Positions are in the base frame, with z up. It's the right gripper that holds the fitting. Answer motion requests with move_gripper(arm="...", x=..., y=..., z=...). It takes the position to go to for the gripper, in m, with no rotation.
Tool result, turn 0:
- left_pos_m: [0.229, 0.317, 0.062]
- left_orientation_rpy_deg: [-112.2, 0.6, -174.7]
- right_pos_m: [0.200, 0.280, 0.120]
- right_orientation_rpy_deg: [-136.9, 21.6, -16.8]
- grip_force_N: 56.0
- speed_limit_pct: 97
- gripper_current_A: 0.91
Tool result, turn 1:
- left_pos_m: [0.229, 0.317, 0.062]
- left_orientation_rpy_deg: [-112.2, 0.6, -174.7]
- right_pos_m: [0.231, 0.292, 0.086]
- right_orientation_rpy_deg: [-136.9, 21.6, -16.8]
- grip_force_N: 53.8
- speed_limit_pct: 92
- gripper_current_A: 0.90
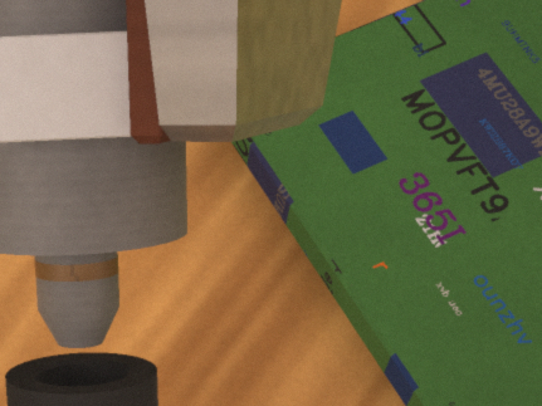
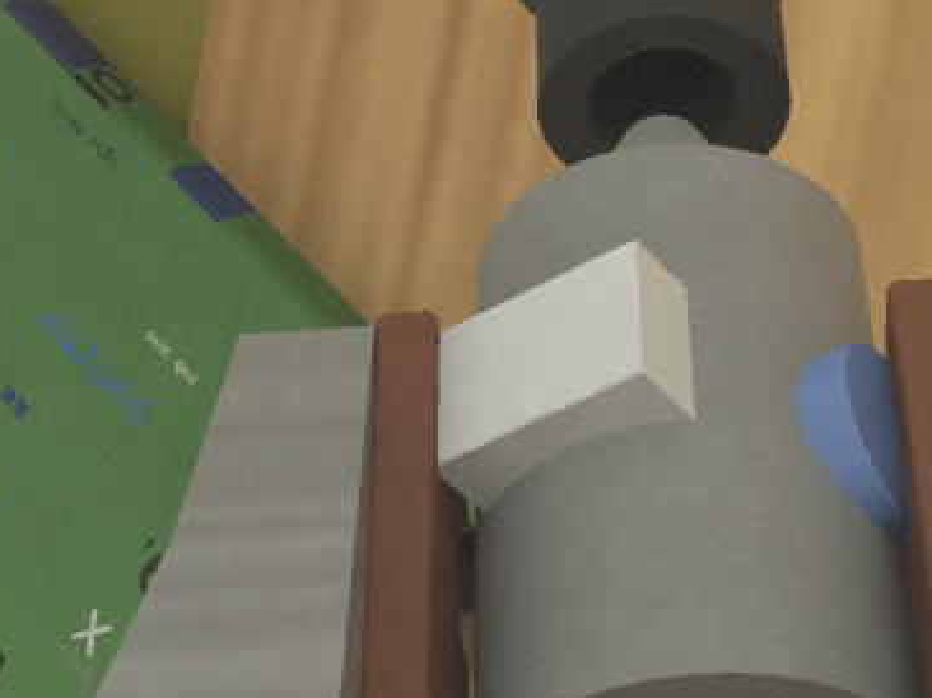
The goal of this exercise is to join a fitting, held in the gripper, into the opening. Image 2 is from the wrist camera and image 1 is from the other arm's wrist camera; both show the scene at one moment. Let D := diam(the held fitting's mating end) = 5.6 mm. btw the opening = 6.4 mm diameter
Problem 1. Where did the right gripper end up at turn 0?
[0.200, 0.280, 0.120]

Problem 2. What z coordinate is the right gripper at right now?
0.086

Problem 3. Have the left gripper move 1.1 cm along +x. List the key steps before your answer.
Now at [0.229, 0.317, 0.062]
Move by [0.011, 0.000, 0.000]
x: 0.229 + 0.011 = 0.240
y: 0.317 + 0.000 = 0.317
z: 0.062 + 0.000 = 0.062
So: move_gripper(arm="left", x=0.240, y=0.317, z=0.062)

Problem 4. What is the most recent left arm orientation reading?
[-112.2, 0.6, -174.7]
